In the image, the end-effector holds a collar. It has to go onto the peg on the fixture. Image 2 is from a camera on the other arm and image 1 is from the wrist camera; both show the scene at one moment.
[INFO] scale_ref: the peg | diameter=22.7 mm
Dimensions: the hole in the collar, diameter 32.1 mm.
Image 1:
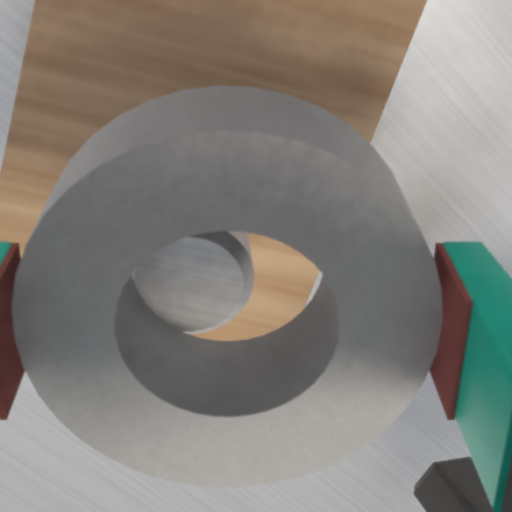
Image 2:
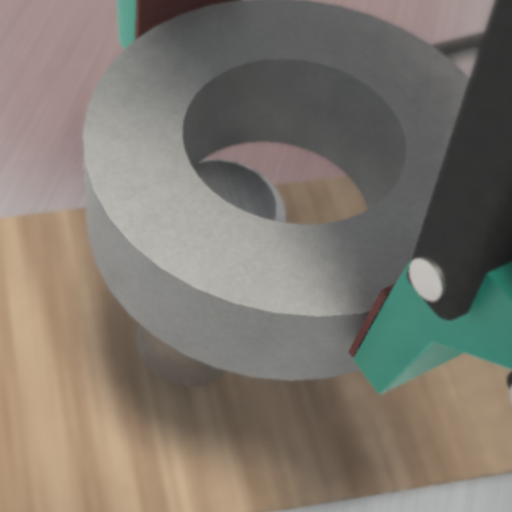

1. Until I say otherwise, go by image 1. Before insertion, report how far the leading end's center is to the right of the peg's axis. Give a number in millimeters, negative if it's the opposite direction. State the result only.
7
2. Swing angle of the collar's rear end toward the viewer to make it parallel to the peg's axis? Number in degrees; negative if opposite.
1
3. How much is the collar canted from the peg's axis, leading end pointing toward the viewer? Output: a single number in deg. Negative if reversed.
1
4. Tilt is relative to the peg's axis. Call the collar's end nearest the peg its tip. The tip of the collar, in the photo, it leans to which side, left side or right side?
right
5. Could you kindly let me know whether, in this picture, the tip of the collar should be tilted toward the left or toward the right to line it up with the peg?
The tip should be tilted toward the left.
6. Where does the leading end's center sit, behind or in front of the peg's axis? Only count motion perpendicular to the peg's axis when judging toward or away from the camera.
In front
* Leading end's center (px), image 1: [227, 261]
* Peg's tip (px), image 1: [188, 285]
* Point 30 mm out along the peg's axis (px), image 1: [188, 409]
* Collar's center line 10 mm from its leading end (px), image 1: [227, 296]
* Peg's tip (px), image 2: [221, 203]
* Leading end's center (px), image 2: [271, 214]
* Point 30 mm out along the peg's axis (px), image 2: [254, 69]
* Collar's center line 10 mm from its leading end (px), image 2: [282, 174]
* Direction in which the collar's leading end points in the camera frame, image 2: [0.01, 0.51, 0.86]
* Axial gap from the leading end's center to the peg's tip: 2 mm
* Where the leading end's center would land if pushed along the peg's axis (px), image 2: [269, 220]
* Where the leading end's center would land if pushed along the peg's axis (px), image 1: [226, 256]
